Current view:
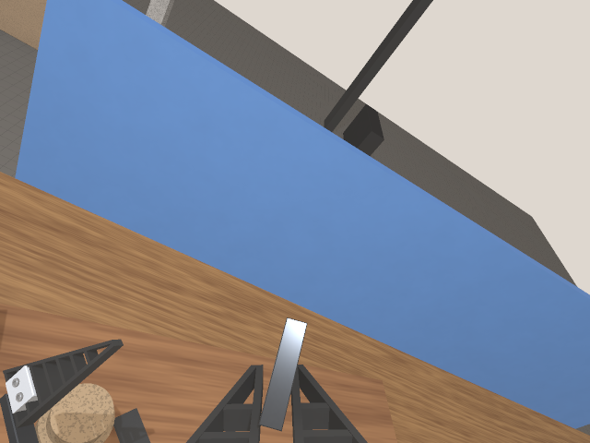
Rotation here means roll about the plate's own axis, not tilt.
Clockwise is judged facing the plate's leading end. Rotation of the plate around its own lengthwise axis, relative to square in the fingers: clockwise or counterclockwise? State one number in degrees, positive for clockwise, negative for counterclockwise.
-15
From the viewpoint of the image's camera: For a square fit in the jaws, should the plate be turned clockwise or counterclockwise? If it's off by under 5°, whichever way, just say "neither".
counterclockwise
